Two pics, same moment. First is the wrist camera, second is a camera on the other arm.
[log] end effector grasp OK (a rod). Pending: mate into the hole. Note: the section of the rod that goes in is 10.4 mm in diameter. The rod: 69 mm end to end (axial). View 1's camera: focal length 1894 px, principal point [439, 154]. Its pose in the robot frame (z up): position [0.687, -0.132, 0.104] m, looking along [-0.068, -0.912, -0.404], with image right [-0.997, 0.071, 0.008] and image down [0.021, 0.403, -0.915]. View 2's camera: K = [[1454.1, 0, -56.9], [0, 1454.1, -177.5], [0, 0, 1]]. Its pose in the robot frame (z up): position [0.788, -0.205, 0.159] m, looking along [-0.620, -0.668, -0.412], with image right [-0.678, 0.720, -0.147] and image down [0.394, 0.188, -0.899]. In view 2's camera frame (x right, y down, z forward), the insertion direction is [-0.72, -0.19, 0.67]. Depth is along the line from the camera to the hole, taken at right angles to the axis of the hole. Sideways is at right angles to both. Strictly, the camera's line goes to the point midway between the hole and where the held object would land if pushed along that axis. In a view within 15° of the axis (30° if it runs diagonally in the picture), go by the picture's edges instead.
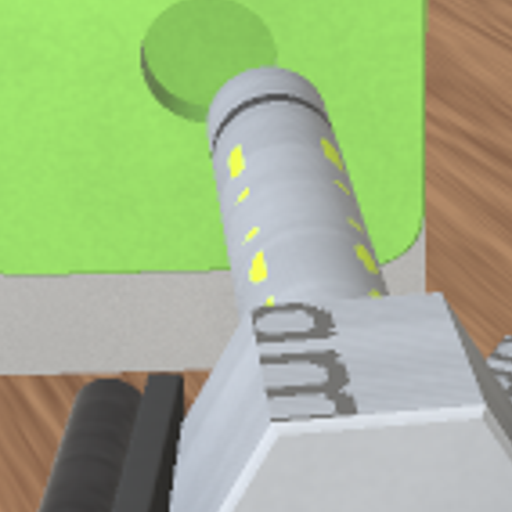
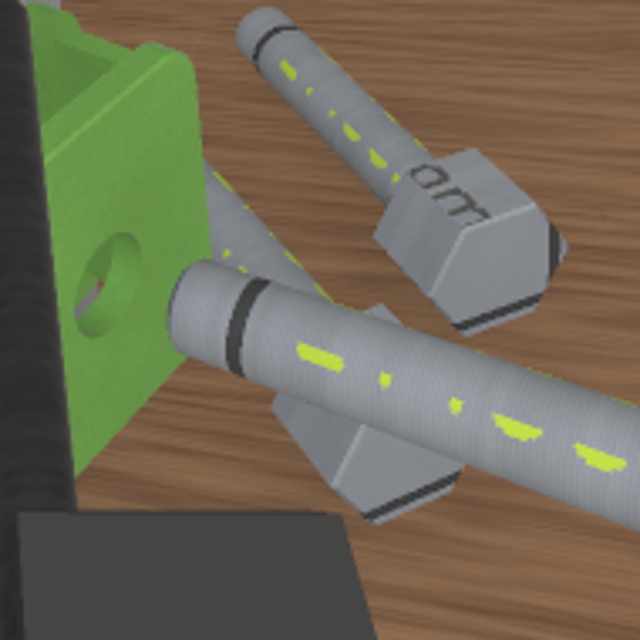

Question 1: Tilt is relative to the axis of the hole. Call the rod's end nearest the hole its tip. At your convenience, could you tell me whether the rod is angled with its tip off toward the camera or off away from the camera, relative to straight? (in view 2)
Toward
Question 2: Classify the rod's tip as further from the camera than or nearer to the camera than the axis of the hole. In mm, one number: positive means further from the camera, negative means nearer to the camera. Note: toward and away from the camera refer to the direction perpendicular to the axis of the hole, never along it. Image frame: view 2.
5.6
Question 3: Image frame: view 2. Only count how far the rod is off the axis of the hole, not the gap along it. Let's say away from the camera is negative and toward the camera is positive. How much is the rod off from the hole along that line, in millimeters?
-5.6 mm
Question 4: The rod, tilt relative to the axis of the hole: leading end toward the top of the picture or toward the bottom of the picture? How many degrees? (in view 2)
Down, 6°
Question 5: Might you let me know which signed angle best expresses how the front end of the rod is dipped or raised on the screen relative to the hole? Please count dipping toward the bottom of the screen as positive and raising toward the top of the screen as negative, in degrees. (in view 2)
+6°
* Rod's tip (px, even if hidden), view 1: [266, 119]
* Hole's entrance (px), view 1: [209, 60]
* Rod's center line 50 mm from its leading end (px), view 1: [338, 403]
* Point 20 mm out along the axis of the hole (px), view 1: [199, 150]
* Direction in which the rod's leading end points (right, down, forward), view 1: [-0.17, -0.37, 0.91]
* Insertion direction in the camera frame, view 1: [-0.07, -0.40, 0.91]
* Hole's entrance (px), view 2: [108, 284]
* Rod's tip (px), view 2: [185, 302]
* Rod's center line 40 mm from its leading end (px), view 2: [562, 440]
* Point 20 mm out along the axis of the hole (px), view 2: [266, 363]
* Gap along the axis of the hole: 6.4 mm
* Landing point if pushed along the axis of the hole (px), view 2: [138, 279]
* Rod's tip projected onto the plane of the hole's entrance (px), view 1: [267, 92]
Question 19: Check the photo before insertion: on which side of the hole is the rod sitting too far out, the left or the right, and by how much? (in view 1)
The right, 5.3 mm
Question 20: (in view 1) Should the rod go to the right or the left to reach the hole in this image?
The left
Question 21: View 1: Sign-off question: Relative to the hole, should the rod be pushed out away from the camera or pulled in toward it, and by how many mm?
In toward the camera, 2.6 mm
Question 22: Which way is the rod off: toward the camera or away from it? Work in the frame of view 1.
Away from the camera, 2.6 mm.
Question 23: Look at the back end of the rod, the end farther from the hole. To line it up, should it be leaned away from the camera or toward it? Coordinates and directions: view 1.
Away
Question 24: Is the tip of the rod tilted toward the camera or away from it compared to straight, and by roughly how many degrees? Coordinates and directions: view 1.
Away from the camera, 2°
